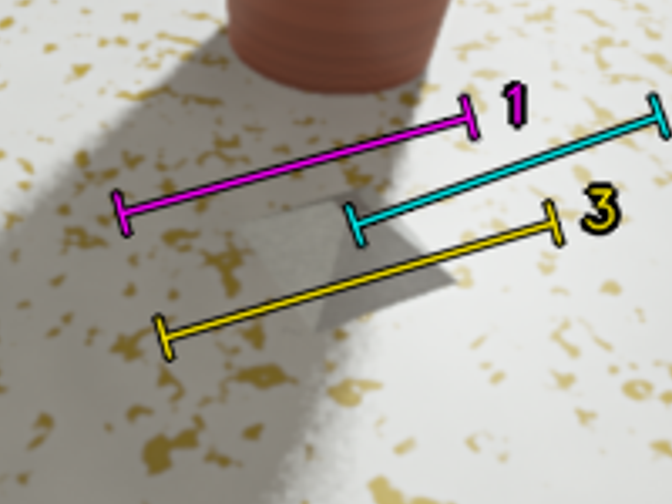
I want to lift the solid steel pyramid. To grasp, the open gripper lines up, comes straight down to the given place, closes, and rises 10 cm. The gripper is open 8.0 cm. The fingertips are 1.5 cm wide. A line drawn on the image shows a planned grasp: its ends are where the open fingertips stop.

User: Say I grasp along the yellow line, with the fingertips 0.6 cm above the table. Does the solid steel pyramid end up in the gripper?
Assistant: No.
